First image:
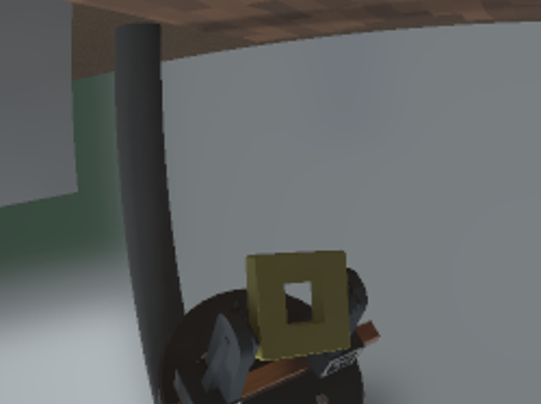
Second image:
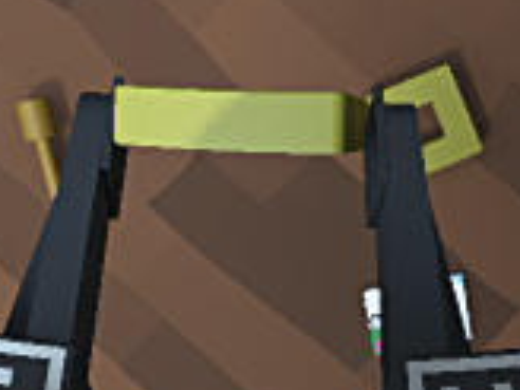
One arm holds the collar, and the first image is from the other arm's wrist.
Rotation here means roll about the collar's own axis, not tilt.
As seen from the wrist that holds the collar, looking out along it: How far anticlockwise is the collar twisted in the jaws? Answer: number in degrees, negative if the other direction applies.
13
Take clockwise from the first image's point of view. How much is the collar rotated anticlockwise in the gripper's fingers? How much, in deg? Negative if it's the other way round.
-13
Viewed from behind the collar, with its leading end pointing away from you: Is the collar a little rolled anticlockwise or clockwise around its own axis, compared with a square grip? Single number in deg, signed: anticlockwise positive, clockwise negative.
13
